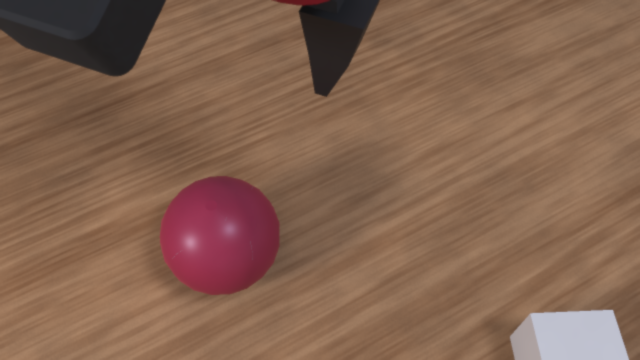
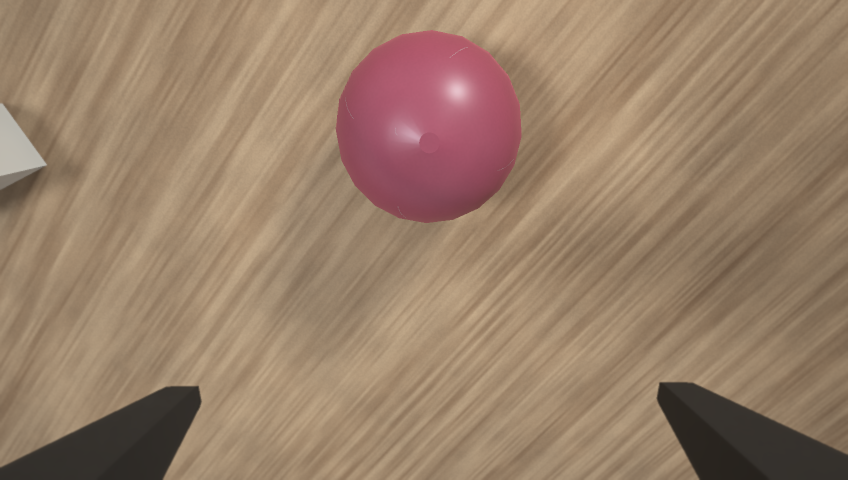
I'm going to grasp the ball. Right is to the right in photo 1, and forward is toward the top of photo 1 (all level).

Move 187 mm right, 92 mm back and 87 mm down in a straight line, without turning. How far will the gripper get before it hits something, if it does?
All the way
